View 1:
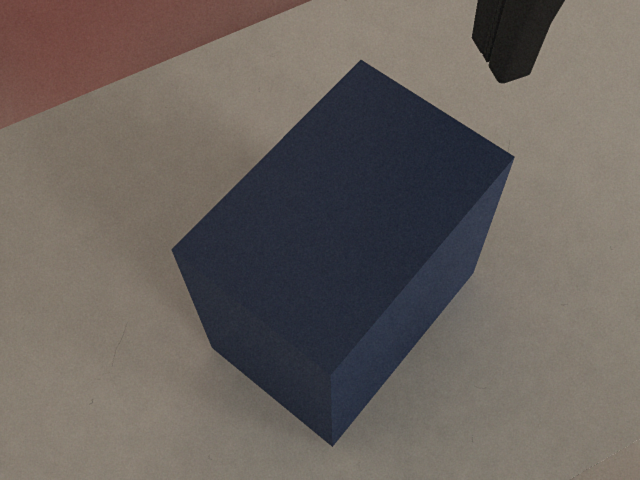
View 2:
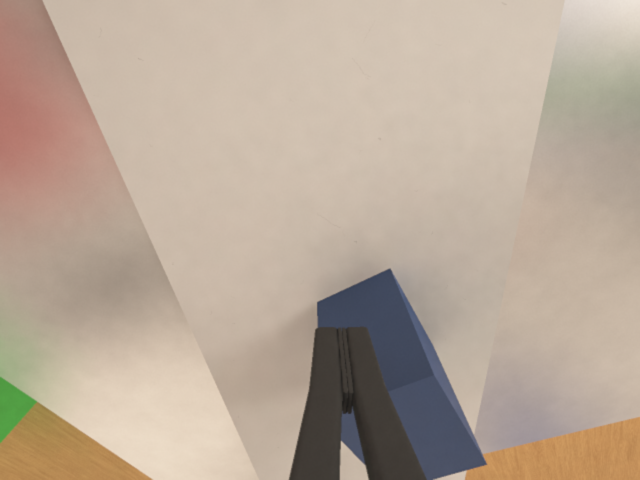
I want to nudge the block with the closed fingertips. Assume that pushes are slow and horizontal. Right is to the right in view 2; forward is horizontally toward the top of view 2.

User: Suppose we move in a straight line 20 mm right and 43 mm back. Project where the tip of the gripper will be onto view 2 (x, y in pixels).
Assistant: [376, 399]

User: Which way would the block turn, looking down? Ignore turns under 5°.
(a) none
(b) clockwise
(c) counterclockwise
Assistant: a

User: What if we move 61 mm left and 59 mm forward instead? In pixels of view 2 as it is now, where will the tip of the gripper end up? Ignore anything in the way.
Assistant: [169, 212]

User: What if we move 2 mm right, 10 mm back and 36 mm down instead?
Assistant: [339, 302]

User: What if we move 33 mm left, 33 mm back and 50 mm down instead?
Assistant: [281, 316]

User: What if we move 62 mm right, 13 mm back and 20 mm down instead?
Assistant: [455, 326]

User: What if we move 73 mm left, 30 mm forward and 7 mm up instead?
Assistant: [144, 294]

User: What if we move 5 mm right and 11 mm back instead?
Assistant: [351, 355]

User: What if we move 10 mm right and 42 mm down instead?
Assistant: [353, 281]

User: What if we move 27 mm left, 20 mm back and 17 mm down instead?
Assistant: [284, 341]
